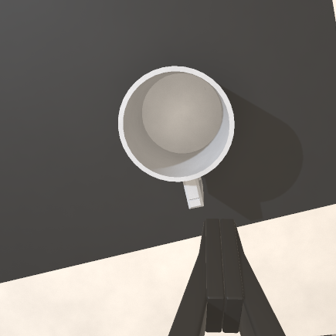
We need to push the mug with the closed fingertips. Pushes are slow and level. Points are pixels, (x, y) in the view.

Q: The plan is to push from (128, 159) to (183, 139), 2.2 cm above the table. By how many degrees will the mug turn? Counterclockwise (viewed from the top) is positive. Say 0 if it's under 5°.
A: 16
